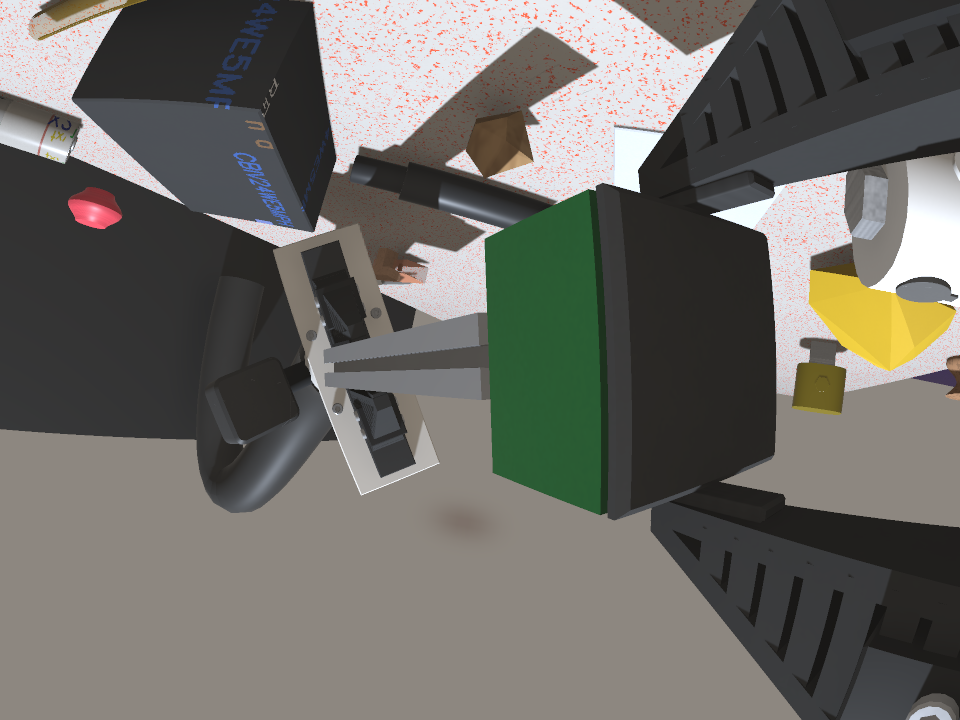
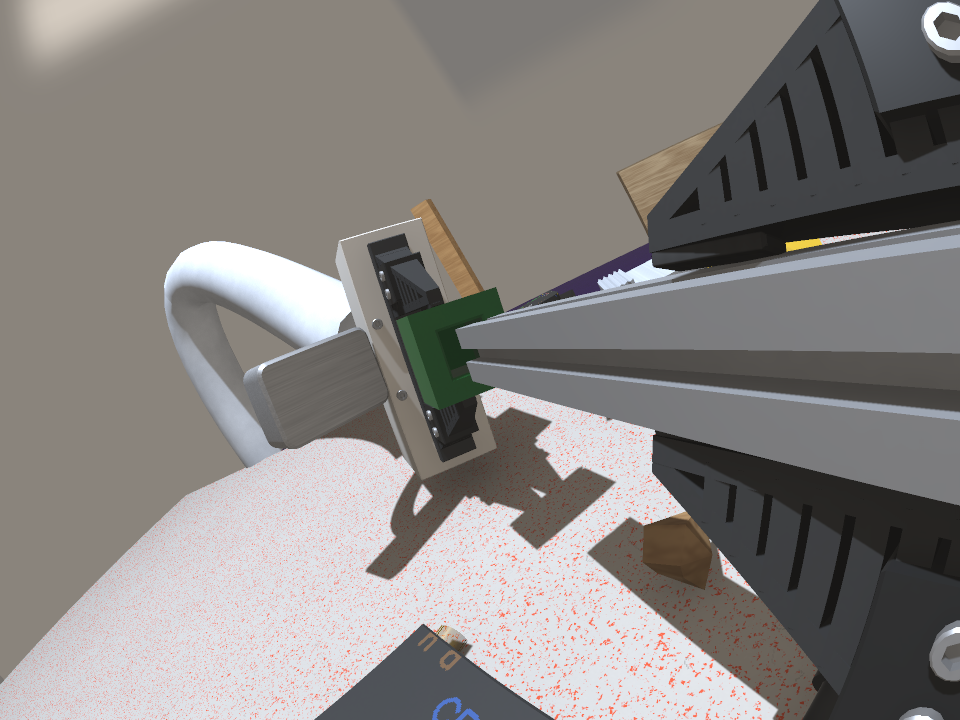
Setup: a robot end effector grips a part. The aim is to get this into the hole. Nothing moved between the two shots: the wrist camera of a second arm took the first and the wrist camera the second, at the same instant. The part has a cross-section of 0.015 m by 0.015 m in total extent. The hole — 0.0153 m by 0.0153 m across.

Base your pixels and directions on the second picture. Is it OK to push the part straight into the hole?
Not yet. Tilt the part's rear end 4° farther from the camera, pivoting on its tip. Then push it straight in.

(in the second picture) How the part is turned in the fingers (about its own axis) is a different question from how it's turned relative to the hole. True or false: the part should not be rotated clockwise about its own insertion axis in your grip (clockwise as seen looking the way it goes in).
False

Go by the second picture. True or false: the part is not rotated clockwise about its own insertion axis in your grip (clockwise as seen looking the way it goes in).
True
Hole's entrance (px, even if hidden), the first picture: (581, 352)
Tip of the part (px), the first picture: (515, 355)
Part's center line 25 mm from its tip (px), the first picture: (449, 359)
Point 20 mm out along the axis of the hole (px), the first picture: (510, 355)
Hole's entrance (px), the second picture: (468, 347)
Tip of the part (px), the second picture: (488, 346)
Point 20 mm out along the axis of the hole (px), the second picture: (490, 346)
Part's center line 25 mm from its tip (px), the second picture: (519, 346)
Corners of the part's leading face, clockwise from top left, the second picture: (455, 329), (504, 312), (520, 362), (472, 381)
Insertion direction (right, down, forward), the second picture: [-0.33, -0.02, 0.94]
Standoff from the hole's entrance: 18.4 mm
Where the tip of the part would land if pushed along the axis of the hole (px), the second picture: (468, 347)
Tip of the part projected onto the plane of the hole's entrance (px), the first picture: (581, 352)

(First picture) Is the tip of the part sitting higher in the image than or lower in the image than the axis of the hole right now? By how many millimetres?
0.0 mm
